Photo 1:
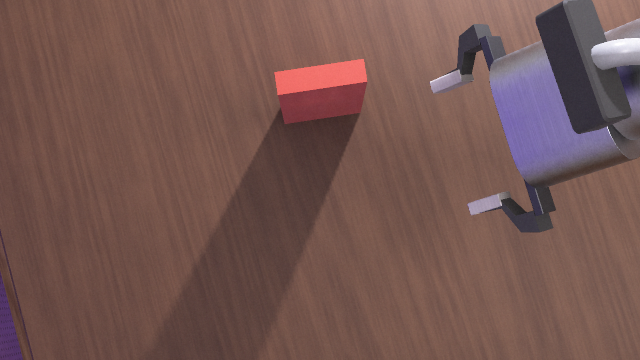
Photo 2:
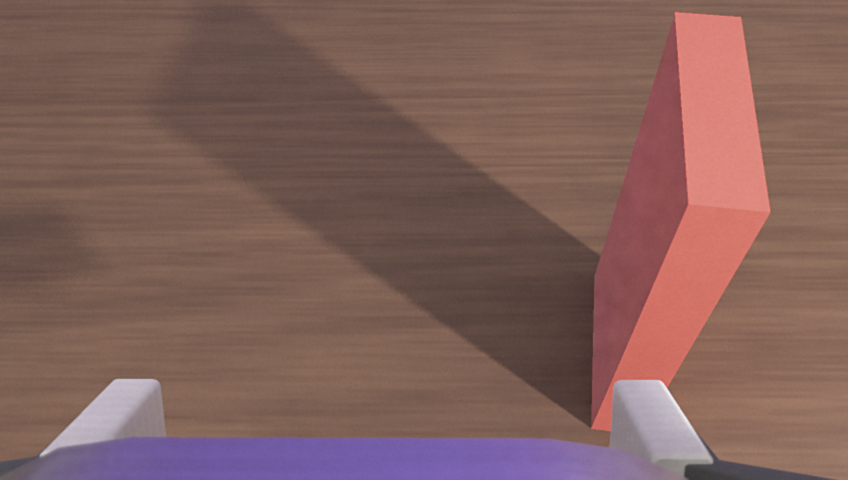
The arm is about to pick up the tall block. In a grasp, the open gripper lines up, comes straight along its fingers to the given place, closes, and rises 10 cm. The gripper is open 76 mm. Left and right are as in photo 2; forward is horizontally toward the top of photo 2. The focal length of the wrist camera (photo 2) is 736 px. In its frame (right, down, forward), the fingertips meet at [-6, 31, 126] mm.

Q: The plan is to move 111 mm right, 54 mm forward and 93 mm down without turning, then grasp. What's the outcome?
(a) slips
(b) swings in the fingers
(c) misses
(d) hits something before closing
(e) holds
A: d
